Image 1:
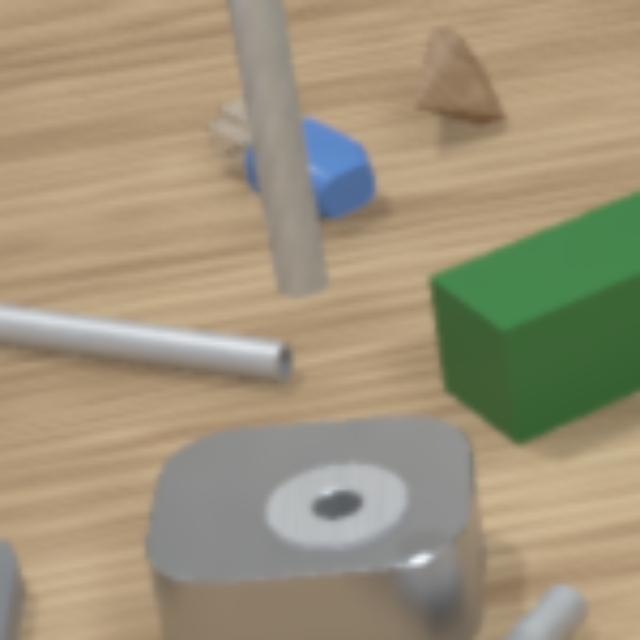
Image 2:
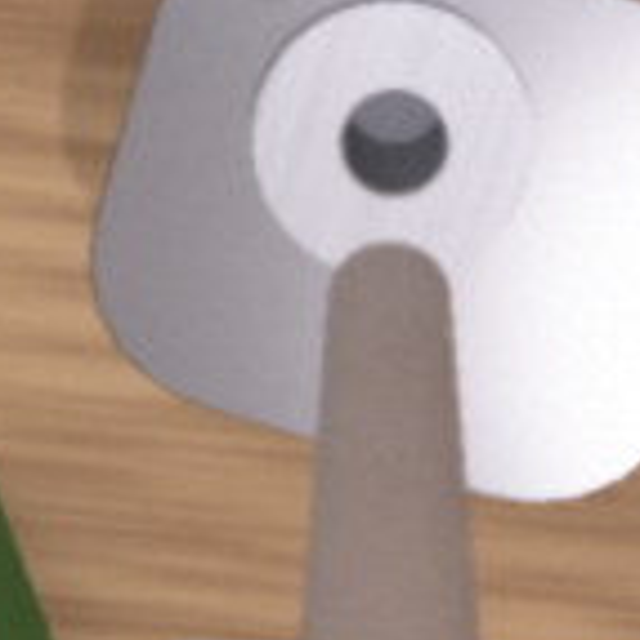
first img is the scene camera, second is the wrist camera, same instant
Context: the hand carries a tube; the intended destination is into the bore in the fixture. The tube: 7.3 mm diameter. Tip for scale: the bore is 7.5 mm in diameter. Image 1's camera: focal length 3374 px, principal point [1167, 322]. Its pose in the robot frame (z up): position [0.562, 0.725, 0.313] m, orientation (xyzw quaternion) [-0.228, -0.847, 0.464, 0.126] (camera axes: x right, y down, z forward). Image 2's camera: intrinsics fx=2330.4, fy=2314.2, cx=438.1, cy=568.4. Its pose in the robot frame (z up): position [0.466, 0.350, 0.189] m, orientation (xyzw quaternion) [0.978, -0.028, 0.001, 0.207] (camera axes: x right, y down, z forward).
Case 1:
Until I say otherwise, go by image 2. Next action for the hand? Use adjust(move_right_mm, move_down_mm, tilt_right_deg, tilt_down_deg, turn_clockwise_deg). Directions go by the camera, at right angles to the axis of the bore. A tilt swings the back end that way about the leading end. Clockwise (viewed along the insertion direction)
adjust(0.1, -0.1, 0, 0, 0)
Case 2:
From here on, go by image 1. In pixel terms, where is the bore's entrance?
[337, 503]
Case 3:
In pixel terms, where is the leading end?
[302, 284]
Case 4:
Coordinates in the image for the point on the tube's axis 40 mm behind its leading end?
[260, 35]
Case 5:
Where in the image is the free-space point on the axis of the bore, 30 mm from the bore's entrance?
[309, 333]
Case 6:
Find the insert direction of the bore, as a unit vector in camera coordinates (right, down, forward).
[0.00, 0.84, 0.54]
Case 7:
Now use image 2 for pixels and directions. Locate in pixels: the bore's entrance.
[394, 144]
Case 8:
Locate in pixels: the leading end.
[389, 301]
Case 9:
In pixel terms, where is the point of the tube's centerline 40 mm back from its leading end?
[389, 582]
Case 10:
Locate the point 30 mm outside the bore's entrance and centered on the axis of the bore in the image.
[391, 259]
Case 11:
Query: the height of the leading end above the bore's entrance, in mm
38 mm
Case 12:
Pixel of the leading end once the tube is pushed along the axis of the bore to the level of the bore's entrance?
[392, 145]
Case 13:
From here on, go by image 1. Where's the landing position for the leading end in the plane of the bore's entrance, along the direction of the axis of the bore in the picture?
[337, 503]
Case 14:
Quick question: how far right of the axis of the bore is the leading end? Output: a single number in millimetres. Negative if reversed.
0
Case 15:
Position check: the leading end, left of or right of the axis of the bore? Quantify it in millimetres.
0 mm
